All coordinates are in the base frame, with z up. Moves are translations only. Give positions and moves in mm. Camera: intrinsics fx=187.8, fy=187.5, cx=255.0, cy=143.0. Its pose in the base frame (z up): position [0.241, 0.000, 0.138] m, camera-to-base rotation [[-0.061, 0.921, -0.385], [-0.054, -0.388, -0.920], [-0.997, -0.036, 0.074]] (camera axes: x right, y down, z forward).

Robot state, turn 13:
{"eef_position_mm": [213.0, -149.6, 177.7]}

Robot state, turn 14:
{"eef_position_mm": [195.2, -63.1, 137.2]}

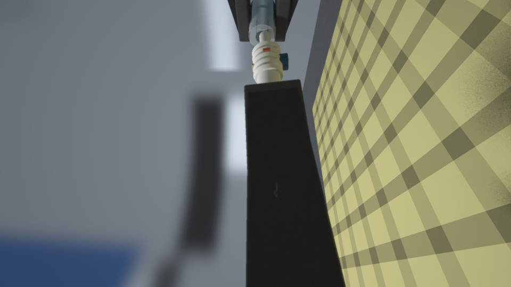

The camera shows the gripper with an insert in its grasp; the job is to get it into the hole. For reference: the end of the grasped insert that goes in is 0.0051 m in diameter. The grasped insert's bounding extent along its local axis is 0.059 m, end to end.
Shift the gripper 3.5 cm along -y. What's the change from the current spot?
[0.0, -35.0, 0.0]

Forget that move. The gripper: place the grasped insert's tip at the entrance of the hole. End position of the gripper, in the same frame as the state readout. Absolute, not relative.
[194.2, -64.6, 138.6]

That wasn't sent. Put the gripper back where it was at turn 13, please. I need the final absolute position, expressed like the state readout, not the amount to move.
[213.0, -149.6, 177.7]
